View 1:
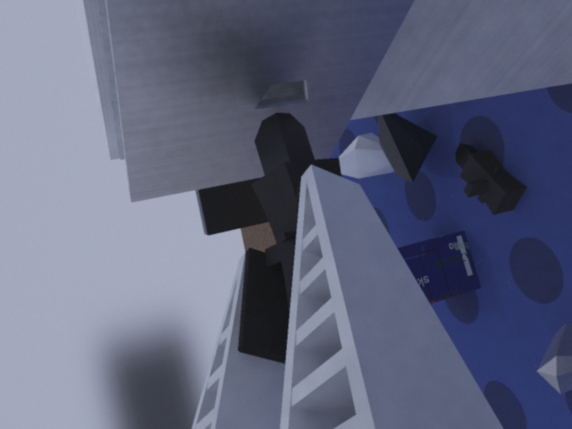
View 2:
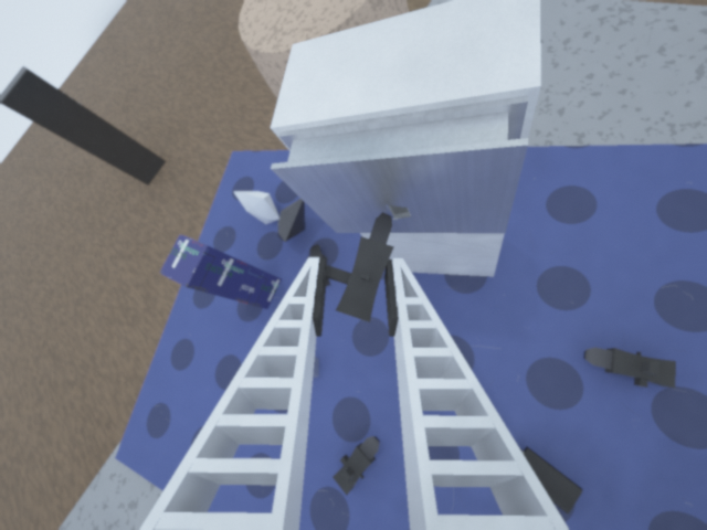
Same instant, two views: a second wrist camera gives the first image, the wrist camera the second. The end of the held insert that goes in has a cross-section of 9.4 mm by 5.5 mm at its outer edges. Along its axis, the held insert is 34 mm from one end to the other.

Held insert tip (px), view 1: (278, 116)
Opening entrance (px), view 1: (285, 94)
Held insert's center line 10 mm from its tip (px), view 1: (294, 167)
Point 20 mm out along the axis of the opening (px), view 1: (324, 192)
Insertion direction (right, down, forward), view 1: [-0.32, -0.88, 0.34]
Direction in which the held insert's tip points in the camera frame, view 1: [-0.29, -0.94, 0.16]
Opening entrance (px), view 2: (399, 212)
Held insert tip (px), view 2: (386, 216)
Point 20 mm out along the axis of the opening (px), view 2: (392, 271)
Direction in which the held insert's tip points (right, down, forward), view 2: [0.32, -0.93, 0.17]
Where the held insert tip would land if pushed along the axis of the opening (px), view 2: (387, 210)
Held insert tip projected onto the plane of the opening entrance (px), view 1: (274, 108)

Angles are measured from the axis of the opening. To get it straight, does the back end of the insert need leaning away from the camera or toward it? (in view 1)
Toward the camera

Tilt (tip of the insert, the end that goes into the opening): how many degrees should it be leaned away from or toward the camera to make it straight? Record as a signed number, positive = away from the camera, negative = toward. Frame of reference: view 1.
10.3°

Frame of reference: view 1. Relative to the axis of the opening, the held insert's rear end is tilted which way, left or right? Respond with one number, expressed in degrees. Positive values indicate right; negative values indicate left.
-3.6

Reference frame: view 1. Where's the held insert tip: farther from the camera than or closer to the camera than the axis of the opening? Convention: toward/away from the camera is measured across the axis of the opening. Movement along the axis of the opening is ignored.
Farther

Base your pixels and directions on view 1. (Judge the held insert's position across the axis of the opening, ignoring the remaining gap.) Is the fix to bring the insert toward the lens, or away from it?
Toward the lens, 2.9 mm.

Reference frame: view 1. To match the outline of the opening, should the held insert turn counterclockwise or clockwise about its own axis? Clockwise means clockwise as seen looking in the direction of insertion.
Counterclockwise

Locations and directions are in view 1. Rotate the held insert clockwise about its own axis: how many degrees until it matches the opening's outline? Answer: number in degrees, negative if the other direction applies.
-20.0

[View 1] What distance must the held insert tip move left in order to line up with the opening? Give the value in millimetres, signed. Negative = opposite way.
-2.7

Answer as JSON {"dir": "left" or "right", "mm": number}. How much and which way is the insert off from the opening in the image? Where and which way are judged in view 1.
{"dir": "left", "mm": 2.7}
